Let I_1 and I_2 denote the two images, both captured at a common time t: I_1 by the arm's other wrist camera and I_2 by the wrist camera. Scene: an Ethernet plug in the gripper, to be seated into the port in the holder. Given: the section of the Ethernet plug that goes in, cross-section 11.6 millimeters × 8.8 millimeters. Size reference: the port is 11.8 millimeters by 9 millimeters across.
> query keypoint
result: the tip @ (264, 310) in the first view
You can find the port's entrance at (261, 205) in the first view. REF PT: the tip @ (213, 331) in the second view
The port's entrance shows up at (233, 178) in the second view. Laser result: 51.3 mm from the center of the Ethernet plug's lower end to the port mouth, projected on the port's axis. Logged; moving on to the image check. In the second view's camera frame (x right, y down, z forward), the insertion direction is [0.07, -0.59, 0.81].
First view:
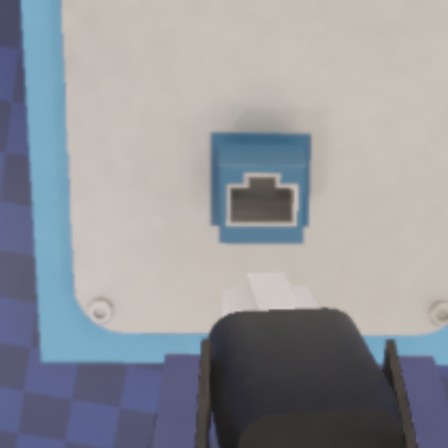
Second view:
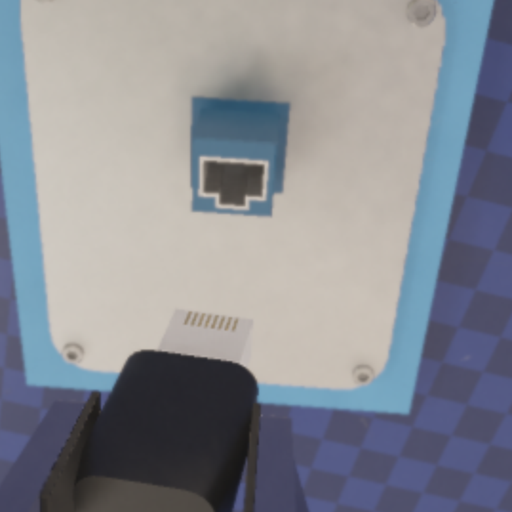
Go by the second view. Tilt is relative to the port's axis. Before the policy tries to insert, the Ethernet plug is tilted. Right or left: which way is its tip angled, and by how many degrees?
Right, 7 degrees
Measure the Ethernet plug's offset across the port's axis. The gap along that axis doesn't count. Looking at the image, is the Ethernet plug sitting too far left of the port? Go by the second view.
No
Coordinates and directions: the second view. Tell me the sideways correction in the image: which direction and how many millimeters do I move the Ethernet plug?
Left, 0.9 mm
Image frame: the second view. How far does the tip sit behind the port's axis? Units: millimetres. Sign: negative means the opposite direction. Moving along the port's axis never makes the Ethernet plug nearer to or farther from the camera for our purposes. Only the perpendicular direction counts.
1.7
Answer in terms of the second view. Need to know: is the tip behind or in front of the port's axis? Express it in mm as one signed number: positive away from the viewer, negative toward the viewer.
1.7
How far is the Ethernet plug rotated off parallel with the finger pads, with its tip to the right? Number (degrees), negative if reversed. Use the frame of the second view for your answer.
7
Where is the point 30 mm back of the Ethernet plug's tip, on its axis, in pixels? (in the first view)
(304, 420)
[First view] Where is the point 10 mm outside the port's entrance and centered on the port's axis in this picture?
(263, 223)
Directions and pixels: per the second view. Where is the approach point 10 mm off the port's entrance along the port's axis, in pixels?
(229, 200)
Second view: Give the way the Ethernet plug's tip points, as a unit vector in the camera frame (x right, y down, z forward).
[0.18, -0.59, 0.79]
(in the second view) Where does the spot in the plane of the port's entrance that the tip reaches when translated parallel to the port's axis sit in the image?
(236, 187)
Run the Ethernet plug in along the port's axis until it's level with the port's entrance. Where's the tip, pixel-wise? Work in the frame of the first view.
(258, 196)
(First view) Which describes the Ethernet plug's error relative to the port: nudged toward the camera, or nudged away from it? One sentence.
It's nudged toward the camera.
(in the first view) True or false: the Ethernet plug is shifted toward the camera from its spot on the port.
True
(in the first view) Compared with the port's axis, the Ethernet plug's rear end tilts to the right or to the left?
right
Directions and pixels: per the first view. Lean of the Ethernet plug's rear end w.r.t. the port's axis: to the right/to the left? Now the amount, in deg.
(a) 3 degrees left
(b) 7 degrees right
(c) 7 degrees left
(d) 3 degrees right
b
